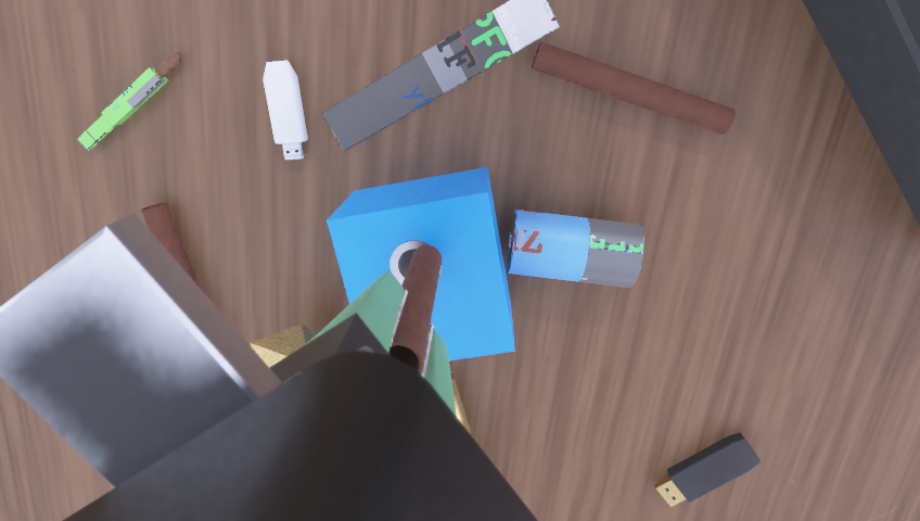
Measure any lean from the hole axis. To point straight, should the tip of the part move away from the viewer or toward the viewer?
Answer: toward
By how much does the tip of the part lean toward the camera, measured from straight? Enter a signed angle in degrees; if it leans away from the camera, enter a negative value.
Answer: -3°
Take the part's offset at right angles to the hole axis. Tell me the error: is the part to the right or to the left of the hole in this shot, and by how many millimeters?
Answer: To the right, 3 millimeters
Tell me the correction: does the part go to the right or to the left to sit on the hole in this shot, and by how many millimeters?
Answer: To the left, 3 millimeters
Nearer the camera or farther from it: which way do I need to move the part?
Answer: Farther from it.
